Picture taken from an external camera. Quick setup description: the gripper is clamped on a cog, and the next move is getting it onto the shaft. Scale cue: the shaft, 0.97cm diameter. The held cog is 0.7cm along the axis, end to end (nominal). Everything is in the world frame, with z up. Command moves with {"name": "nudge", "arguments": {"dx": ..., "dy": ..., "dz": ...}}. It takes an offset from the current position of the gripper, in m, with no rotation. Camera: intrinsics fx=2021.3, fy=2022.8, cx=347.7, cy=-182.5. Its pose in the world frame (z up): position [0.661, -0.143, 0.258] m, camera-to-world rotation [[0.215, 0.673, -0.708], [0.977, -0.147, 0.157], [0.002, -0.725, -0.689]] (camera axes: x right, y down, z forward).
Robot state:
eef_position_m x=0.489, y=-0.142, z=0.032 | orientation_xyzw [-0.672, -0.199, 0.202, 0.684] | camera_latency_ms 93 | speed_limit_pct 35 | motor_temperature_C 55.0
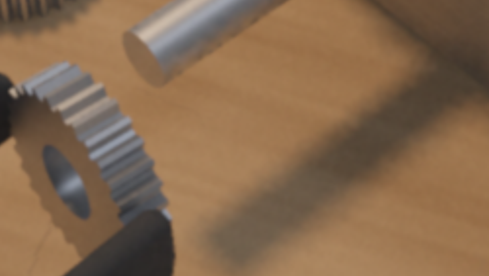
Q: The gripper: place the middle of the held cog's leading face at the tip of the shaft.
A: {"name": "nudge", "arguments": {"dx": -0.017, "dy": 0.007, "dz": -0.001}}

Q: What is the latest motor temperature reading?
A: 55.0 C

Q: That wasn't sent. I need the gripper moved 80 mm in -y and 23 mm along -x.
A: {"name": "nudge", "arguments": {"dx": -0.023, "dy": -0.080, "dz": 0.000}}
